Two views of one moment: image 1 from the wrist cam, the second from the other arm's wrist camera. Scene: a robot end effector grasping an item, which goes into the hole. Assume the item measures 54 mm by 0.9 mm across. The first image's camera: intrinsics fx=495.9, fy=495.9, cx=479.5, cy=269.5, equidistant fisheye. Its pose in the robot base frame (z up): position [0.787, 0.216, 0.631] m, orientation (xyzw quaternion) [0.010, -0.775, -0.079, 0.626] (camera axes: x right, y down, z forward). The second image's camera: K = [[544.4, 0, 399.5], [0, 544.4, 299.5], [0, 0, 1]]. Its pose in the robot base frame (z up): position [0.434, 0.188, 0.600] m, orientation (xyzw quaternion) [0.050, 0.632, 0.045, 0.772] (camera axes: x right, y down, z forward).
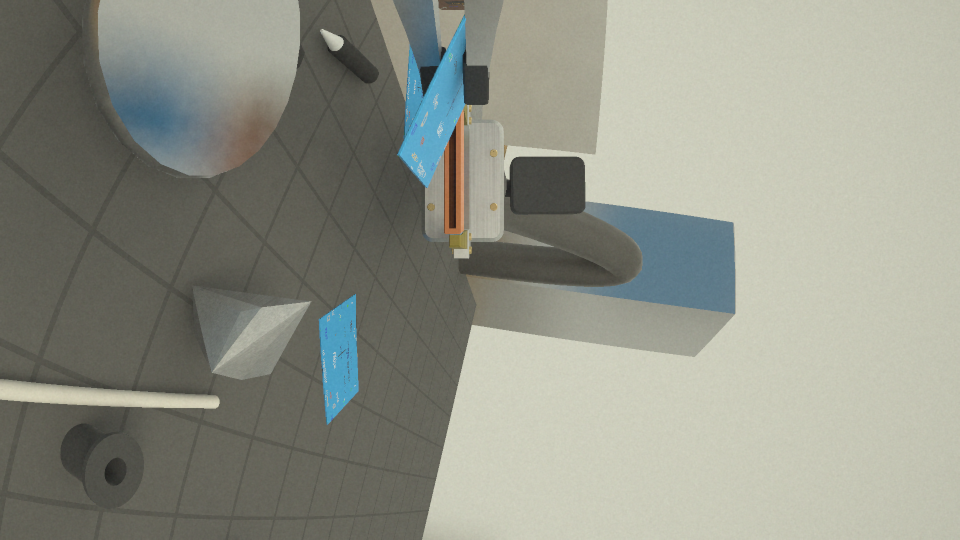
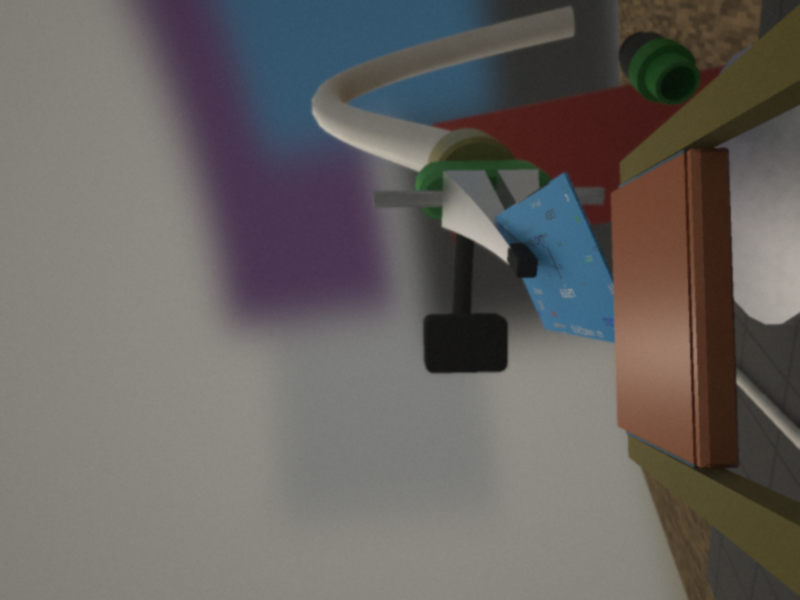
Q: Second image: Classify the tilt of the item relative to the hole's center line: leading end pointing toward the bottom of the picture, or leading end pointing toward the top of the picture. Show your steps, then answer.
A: Leading end at (604, 260)
50 mm back along its center line: (547, 268)
If it were straight, that would be at (551, 273)
The difference has a component of 5.0 px toward the top of the picture
At about 2.69 px/mm, that's 5.0 / 2.69 = 1.9 mm
Its rear end leans asin(1.9 / 50) = 2° that way, so its leading end points toward the bottom of the picture
So: Down

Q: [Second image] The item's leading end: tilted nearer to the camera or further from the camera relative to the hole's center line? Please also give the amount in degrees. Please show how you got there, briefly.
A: Leading end at (604, 260)
50 mm back along its center line: (547, 268)
If it were straight, that would be at (551, 273)
The difference has a component of 3.8 px nearer to the camera
At about 2.67 px/mm, that's 3.8 / 2.67 = 1.4 mm
Its rear end leans asin(1.4 / 50) = 2° that way, so its leading end points further from the camera
So: 2° further

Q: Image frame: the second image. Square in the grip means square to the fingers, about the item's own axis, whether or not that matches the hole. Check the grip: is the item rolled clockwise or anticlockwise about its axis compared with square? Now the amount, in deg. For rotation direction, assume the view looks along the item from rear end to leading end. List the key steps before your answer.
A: Across its leading end, its midline runs from (567, 176) to (641, 343)
Square in the fingers, that would run from (603, 168) to (605, 351)
So it's rolled about 24° clockwise
So: 24° clockwise

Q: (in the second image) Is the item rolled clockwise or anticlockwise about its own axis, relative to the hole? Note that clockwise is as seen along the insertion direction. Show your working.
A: Across its leading end, its midline runs from (567, 176) to (641, 343)
Matched to the hole, that would run from (603, 168) to (605, 351)
So it's rolled about 24° clockwise
So: Clockwise
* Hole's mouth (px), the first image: (452, 163)
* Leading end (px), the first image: (453, 127)
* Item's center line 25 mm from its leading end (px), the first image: (451, 113)
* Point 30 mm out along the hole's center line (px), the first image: (448, 155)
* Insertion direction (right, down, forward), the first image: [0.00, -0.11, 0.99]
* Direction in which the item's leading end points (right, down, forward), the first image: [-0.03, -0.08, 1.00]
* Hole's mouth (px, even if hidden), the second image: (627, 308)
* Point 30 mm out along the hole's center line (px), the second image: (585, 309)
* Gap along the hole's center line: 11.7 mm
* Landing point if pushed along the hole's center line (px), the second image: (622, 256)
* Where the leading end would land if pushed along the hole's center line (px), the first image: (454, 132)
